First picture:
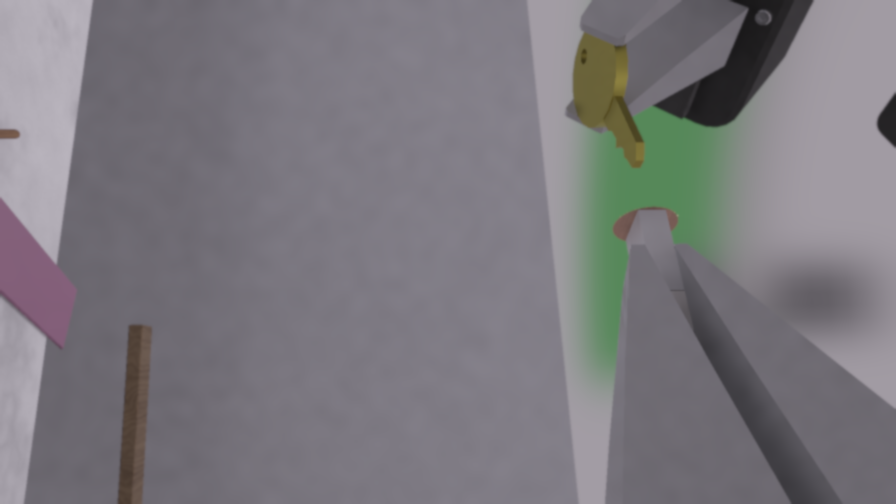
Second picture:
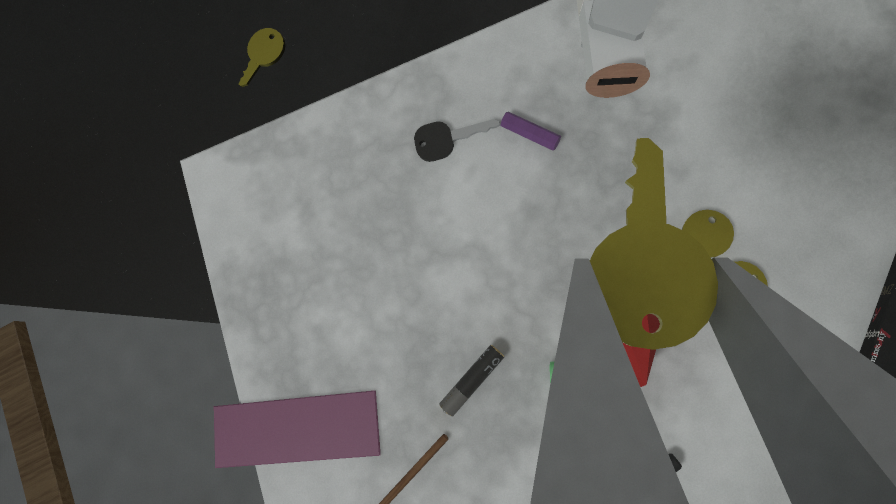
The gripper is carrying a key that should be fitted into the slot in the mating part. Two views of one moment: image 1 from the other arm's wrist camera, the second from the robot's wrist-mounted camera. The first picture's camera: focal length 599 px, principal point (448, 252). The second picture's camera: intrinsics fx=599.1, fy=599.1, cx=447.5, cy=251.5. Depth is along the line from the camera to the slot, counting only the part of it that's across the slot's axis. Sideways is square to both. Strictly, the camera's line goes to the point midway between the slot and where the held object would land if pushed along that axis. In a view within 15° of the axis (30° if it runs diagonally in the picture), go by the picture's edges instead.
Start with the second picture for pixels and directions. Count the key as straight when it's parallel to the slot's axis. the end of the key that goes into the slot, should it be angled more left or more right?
left

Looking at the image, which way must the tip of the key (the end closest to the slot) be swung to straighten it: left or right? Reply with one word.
left

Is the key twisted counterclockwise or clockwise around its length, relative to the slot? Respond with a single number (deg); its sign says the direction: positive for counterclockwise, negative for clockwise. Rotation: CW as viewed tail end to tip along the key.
9

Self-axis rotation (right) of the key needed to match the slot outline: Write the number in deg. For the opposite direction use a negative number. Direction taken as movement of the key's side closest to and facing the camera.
9

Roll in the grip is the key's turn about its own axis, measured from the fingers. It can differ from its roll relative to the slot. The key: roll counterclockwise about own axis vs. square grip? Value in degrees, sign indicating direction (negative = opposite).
9

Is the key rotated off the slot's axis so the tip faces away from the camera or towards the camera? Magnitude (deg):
7 degrees towards
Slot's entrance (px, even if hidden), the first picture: (645, 225)
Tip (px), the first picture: (638, 164)
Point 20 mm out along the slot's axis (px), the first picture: (630, 155)
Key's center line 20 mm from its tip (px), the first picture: (611, 104)
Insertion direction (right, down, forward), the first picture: [0.00, 0.85, -0.53]
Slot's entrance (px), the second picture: (617, 81)
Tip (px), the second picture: (642, 139)
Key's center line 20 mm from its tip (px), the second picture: (646, 232)
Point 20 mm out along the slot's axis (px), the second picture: (629, 164)
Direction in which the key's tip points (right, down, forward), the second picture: [0.00, -0.99, 0.13]
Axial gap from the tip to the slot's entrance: 14.4 mm
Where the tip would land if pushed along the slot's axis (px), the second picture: (632, 80)
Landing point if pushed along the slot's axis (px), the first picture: (649, 216)
